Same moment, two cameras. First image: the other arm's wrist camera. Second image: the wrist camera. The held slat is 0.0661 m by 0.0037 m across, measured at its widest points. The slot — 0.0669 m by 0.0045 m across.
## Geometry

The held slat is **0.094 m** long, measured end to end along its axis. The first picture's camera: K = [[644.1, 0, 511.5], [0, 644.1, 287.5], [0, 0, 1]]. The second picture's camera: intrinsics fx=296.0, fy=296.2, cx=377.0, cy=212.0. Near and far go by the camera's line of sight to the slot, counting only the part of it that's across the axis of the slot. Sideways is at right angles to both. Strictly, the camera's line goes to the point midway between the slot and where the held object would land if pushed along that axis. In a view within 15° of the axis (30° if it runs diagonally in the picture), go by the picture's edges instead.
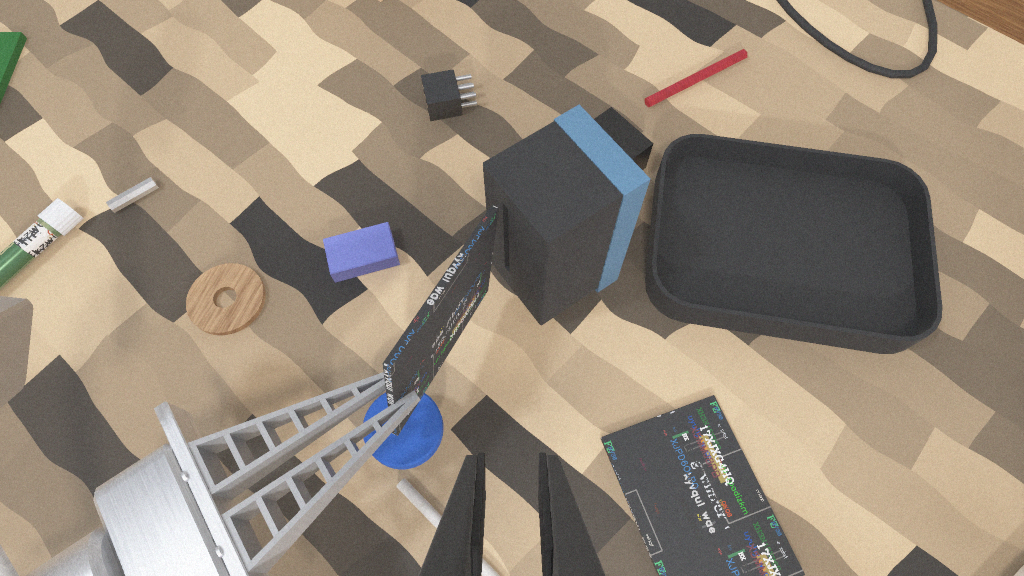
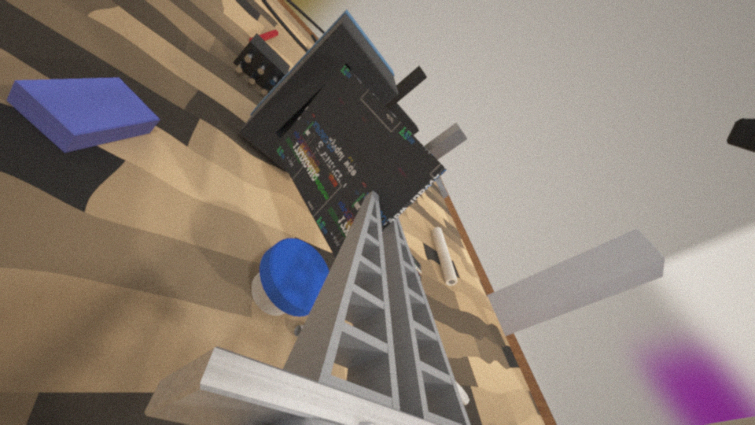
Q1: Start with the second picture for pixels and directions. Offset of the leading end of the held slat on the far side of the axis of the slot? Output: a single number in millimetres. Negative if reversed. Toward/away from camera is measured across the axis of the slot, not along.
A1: 0
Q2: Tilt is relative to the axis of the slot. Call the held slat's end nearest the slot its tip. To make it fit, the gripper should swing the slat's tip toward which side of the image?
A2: Right
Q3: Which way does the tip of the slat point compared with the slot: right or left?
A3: Left
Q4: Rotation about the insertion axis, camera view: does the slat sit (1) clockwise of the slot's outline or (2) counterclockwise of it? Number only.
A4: 2
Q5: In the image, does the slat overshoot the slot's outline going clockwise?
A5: No.
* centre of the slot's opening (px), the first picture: [506, 241]
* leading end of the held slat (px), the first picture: [489, 250]
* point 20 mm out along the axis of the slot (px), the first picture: [473, 261]
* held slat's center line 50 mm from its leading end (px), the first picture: [441, 324]
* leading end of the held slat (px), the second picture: [308, 109]
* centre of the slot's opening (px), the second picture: [310, 103]
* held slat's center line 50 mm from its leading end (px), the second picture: [346, 160]
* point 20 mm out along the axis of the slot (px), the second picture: [306, 115]
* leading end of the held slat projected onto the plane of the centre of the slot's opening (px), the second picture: [311, 103]
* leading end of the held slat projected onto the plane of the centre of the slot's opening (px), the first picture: [506, 240]
